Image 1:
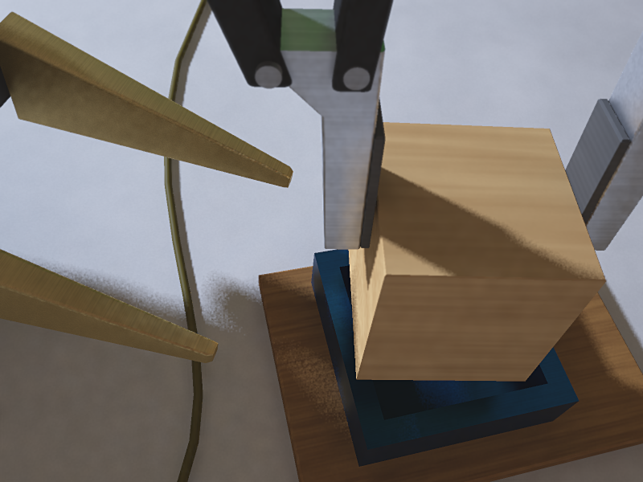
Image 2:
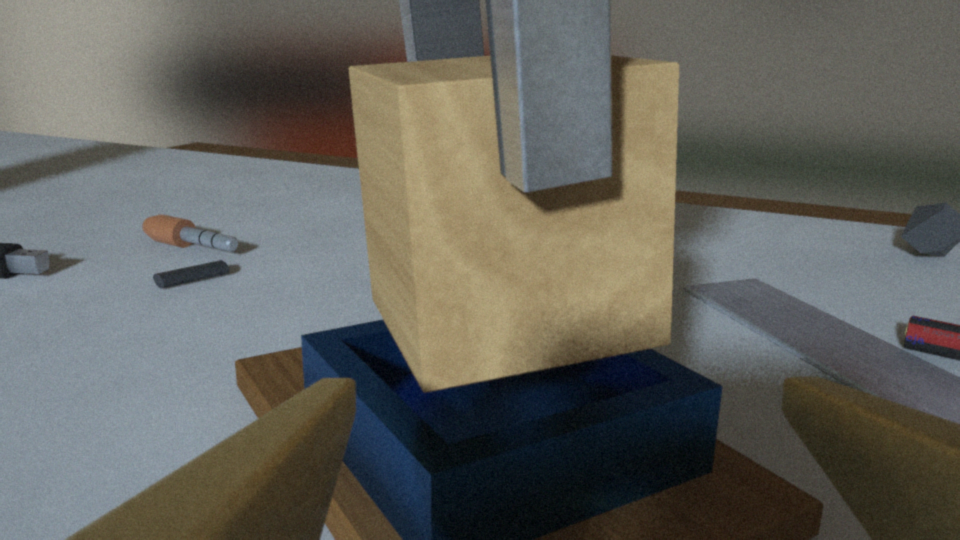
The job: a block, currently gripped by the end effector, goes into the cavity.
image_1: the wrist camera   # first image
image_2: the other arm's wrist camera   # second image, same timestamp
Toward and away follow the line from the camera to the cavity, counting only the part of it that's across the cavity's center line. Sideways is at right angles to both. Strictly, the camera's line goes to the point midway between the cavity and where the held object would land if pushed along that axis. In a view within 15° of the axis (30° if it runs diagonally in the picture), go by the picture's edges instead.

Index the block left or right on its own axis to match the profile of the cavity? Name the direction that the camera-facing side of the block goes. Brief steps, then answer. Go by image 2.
Across its lower end, its midline runs from (394, 340) to (612, 302)
Matched to the cavity, that would run from (402, 350) to (599, 295)
So it's rolled about 12° left
Answer: Right
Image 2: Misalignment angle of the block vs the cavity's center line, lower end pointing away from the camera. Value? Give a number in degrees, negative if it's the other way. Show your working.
If it were straight, the block would be seen about 68° from end-on
It's seen about 67° from end-on
Its tail end leans 68 - 67 = 1° toward the camera, so its lower end points away from the camera
Answer: 1
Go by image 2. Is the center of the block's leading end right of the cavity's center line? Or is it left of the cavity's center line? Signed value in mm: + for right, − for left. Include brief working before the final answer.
Lower end at (507, 321), cavity at (498, 358)
Gap along the axis ≈ 10.5 mm
Pushed straight in, it lands at (506, 368)
Its miss has a component of 8.7 px right
Scale that way ≈ 4.8 px/mm
Offset = 8.7 / 4.8 = 1.8 mm
Answer: 1.8
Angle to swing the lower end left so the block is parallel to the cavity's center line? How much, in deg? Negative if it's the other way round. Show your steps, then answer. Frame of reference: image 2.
Lower end at (507, 321)
20 mm back along its center line: (503, 225)
If it were straight, that would be at (510, 224)
The difference has a component of 6.5 px left
At about 5.18 px/mm, that's 6.5 / 5.18 = 1.3 mm
Its tail end leans asin(1.3 / 20) = 4° that way, so its lower end points right
Answer: 4
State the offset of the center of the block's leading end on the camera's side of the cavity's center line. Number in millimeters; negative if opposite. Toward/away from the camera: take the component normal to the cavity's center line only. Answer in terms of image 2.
4.7
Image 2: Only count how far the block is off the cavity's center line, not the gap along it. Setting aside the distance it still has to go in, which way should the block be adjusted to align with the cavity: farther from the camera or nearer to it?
Farther
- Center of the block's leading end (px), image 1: (430, 307)
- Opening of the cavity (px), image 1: (438, 322)
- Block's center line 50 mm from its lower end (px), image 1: (476, 193)
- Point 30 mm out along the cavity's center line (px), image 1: (464, 273)
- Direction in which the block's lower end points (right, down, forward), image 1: [-0.07, 0.61, 0.79]
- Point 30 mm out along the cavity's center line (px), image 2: (501, 221)
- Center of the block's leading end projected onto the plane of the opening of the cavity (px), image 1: (422, 322)
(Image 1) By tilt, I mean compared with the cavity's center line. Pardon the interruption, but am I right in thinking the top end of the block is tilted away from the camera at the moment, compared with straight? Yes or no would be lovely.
Yes
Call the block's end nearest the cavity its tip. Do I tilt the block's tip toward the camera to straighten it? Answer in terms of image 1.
No.
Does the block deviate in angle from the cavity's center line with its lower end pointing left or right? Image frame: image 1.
Right
